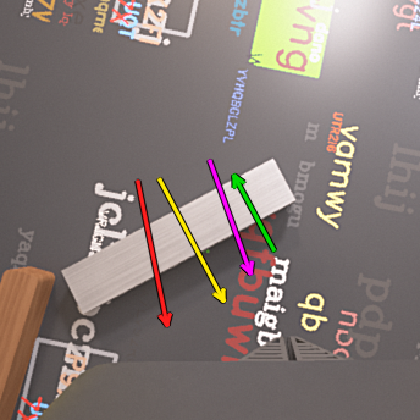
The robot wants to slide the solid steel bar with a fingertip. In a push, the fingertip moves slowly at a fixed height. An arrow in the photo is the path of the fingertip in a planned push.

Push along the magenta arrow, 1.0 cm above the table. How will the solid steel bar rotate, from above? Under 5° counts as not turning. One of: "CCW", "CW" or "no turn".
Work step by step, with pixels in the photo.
The push goes from (209, 161) to (250, 273).
In the photo, it goes mostly down.
The center of mass is at (183, 235).
The push's line passes right of the center of mass.
Pushing down, right of the center of mass, turns it clockwise.
Answer: CW
